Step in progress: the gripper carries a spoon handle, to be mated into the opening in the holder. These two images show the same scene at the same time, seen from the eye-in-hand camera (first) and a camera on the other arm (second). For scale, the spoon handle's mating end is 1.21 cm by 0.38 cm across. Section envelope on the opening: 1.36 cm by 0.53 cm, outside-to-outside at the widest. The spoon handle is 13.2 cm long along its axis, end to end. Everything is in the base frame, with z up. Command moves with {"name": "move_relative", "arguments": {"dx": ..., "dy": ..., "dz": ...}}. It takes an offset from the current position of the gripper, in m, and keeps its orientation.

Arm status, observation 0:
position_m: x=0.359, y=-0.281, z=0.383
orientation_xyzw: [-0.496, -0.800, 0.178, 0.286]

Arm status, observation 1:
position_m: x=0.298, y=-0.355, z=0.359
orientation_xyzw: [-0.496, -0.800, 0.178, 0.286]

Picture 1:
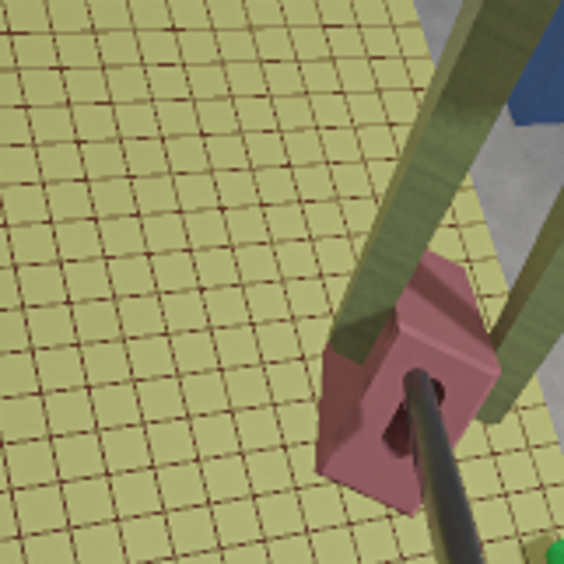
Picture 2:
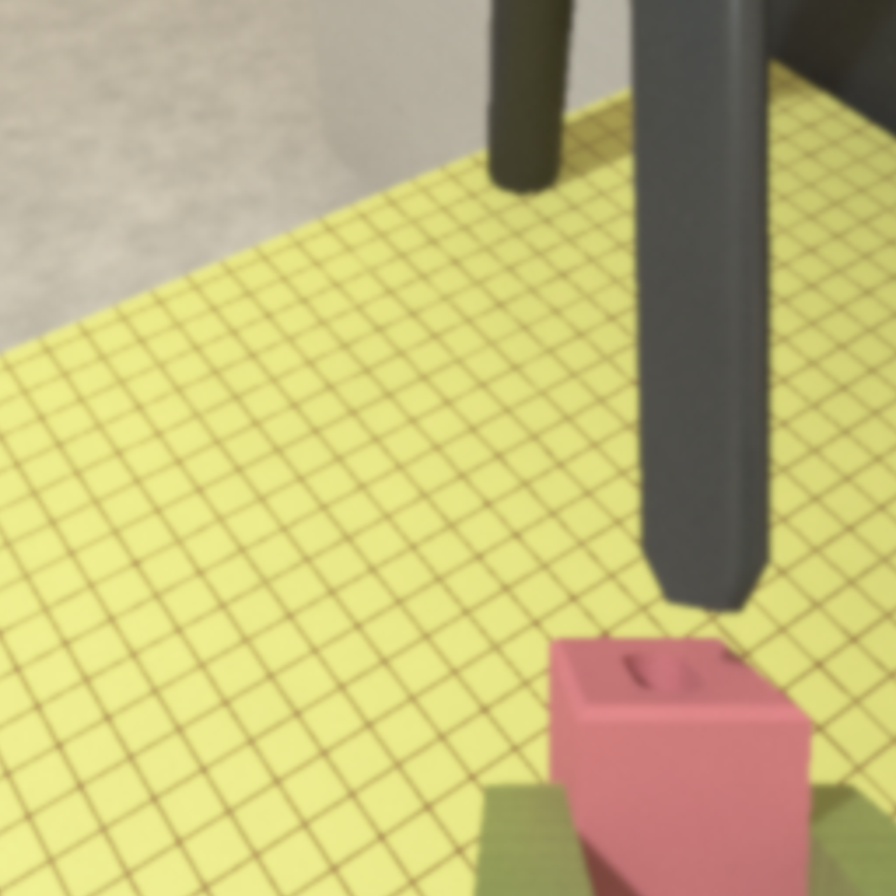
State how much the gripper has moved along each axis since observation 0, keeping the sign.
x=-0.061, y=-0.074, z=-0.024
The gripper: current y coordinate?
-0.355
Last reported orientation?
[-0.496, -0.800, 0.178, 0.286]
